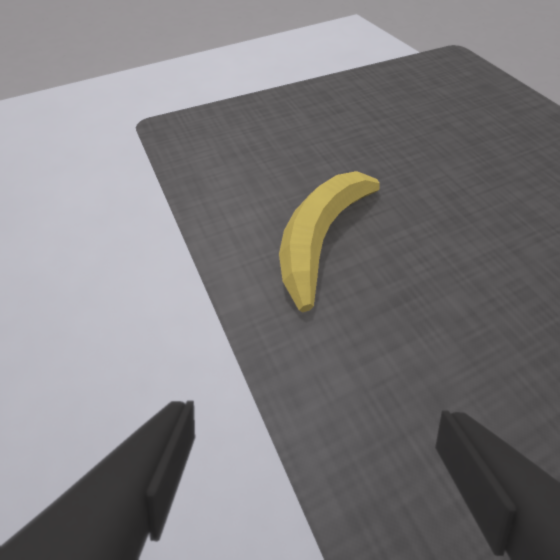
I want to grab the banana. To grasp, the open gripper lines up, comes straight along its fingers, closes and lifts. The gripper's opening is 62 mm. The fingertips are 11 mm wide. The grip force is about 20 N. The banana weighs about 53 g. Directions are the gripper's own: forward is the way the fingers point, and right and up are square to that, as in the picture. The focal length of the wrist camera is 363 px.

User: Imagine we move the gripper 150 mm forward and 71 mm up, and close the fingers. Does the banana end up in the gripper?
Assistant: No

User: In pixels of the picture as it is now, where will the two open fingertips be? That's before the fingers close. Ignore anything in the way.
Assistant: (252, 158) and (355, 162)

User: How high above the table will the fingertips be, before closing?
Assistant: 65 mm

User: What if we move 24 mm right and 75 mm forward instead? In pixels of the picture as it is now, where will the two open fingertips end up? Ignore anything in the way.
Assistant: (287, 315) and (423, 320)

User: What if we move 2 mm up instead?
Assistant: (194, 412) and (438, 422)

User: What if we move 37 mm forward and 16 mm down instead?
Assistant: (220, 390) and (390, 397)

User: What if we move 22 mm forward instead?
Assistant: (212, 374) and (409, 381)

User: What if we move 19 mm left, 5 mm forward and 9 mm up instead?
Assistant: (124, 374) and (361, 384)

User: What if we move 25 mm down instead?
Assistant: (197, 496) and (423, 505)
